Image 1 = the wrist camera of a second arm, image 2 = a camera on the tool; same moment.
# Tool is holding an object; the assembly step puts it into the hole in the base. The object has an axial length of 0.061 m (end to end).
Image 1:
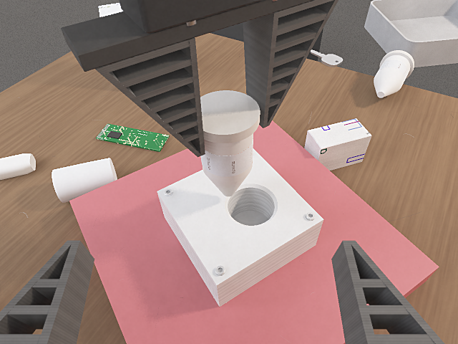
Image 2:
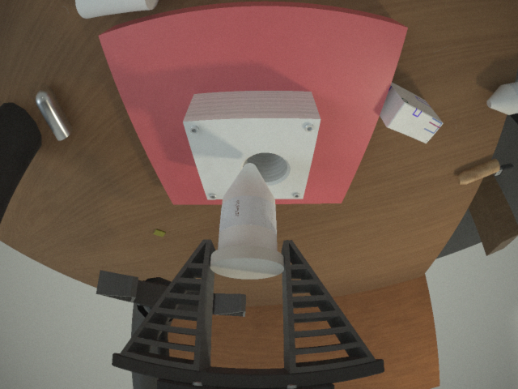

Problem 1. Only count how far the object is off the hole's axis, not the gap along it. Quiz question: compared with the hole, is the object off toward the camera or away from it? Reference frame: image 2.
Toward it
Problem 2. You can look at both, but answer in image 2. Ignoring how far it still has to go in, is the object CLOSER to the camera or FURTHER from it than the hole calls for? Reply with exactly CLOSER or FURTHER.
CLOSER
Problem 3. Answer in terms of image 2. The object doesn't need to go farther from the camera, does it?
Yes, it does.
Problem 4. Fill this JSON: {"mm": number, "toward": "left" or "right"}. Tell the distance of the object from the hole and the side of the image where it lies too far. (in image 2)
{"mm": 9.3, "toward": "left"}
